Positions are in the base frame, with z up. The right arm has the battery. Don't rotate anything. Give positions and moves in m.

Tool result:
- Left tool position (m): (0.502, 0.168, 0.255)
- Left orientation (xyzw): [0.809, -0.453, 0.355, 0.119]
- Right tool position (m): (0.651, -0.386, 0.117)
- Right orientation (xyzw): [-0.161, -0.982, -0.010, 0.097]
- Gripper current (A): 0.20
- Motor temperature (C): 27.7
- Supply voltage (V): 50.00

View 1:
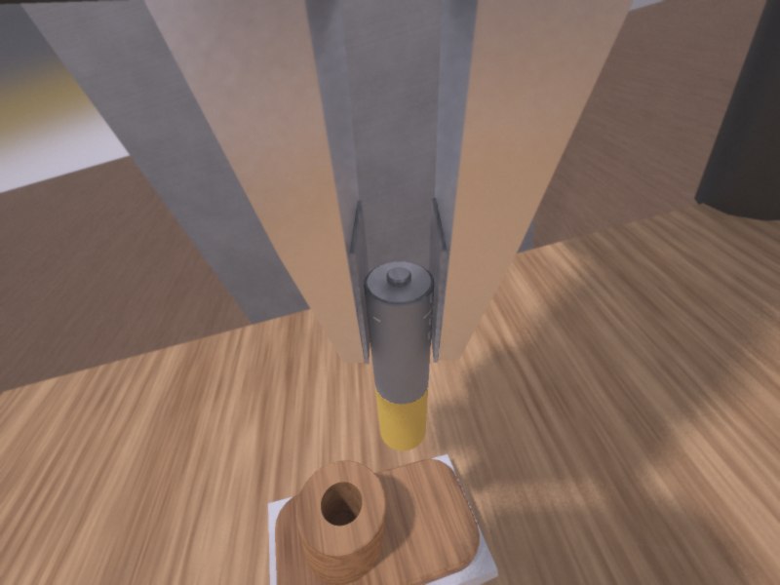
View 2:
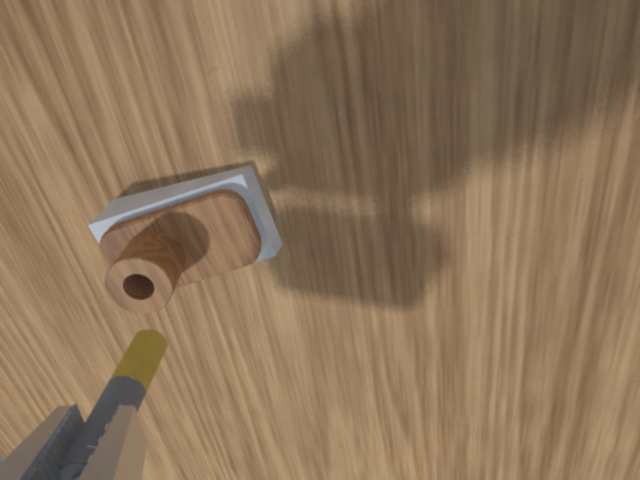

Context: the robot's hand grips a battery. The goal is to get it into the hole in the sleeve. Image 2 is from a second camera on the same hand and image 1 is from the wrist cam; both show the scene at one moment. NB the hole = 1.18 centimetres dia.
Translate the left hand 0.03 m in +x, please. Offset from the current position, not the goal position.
(0.030, 0.000, 0.000)
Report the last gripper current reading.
0.20 A
